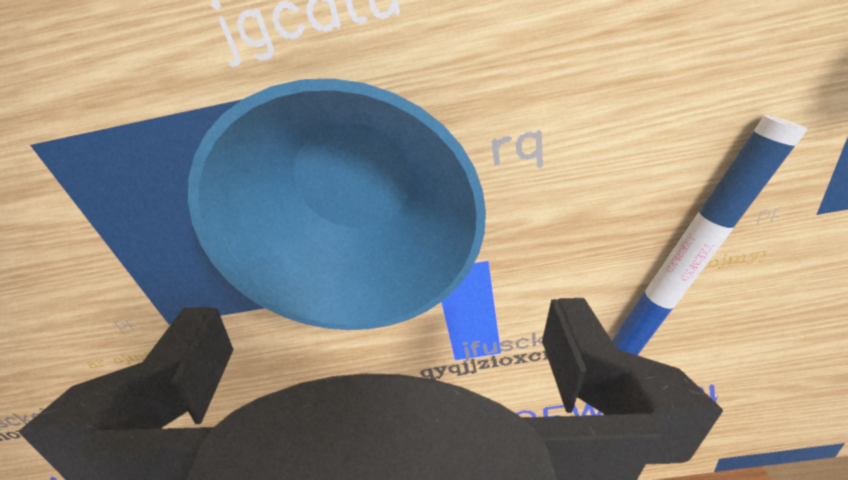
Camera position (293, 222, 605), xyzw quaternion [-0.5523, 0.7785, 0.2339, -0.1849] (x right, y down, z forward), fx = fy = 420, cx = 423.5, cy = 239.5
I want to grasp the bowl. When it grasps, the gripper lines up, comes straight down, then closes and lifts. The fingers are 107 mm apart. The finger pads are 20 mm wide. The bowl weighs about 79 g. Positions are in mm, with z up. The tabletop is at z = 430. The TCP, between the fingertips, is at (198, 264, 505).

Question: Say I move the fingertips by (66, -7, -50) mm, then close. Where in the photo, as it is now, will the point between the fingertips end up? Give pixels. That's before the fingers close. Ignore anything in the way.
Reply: (341, 86)

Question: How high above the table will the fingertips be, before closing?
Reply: 25 mm

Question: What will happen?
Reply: It slips out as the fingers close.

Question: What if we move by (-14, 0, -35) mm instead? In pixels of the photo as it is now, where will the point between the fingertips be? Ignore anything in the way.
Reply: (402, 285)

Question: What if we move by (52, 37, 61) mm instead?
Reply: (46, 443)

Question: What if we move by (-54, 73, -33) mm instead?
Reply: (294, 385)

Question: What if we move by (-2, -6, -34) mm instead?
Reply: (405, 262)
